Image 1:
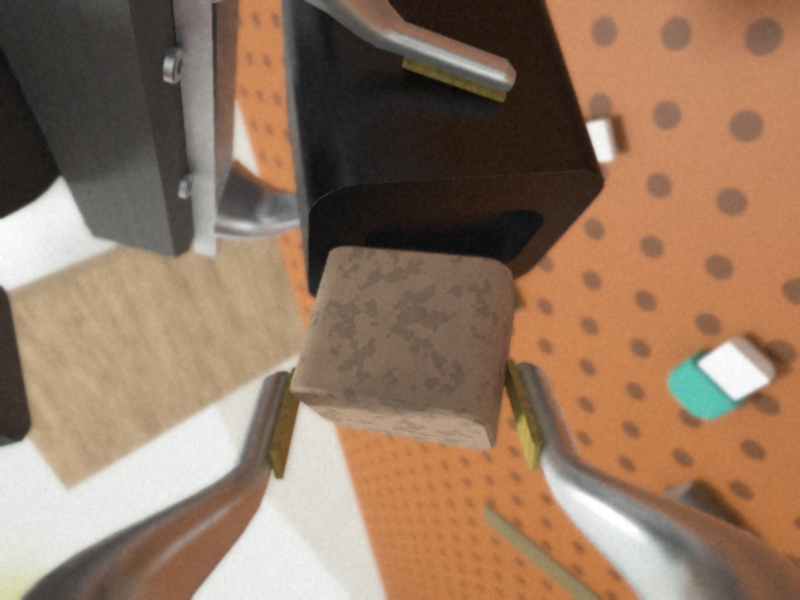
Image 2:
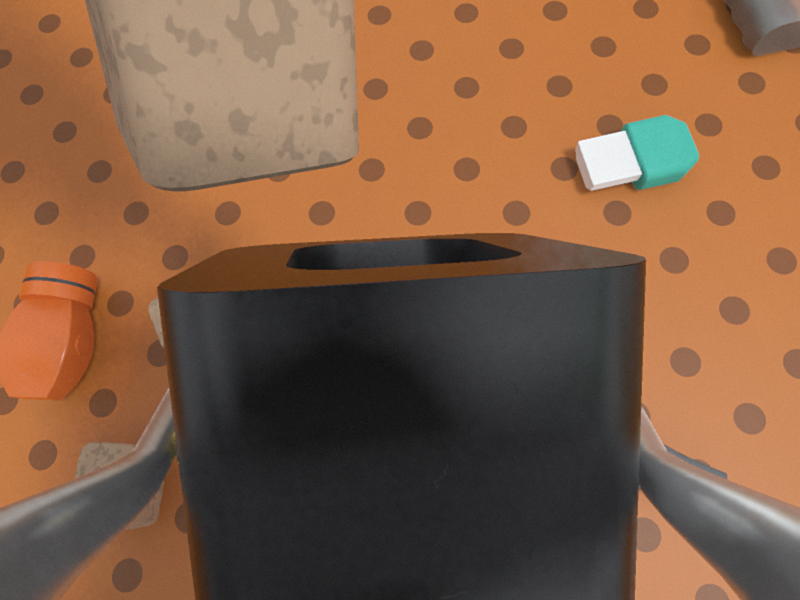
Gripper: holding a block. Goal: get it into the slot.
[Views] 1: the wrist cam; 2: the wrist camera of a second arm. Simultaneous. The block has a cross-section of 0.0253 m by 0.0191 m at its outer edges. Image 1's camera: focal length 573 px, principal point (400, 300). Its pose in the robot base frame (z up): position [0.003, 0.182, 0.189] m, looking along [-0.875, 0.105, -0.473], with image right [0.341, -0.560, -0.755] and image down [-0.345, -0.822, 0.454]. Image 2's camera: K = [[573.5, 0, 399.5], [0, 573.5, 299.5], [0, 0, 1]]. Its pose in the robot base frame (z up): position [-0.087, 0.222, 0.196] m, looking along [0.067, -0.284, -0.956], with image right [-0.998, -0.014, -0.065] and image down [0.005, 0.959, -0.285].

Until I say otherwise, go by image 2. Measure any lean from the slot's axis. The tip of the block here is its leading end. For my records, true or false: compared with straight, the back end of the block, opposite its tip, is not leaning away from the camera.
True
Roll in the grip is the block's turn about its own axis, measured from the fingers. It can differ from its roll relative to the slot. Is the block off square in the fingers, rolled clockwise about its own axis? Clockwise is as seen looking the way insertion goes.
No
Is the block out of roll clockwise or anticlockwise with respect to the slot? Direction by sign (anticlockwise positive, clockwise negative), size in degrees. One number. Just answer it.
20.9
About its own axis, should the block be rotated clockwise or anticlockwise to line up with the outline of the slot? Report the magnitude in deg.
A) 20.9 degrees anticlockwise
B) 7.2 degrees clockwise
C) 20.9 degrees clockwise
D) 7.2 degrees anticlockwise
C
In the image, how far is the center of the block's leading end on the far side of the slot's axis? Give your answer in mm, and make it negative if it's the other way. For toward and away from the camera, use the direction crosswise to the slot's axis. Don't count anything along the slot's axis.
-9.9
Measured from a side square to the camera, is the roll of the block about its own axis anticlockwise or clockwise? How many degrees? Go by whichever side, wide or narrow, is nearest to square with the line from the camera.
Anticlockwise, 12.5 degrees
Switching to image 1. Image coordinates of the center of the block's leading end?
(425, 282)
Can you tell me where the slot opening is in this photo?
(447, 248)
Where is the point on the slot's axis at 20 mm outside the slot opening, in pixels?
(470, 354)
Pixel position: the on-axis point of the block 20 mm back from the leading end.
(395, 419)
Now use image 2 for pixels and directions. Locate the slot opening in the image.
(395, 250)
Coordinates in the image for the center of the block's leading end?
(231, 140)
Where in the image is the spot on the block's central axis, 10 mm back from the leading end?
(214, 31)
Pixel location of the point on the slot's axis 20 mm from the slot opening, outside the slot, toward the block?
(387, 82)
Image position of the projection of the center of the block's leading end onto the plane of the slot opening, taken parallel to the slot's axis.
(243, 268)
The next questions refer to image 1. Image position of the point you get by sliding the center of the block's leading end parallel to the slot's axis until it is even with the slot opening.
(410, 204)
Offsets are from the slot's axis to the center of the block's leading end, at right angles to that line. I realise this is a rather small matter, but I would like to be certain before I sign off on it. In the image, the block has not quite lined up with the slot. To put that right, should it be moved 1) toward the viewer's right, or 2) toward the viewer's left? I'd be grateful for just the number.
1
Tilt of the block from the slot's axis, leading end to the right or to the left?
Right
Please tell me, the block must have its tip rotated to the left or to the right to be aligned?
To the left.
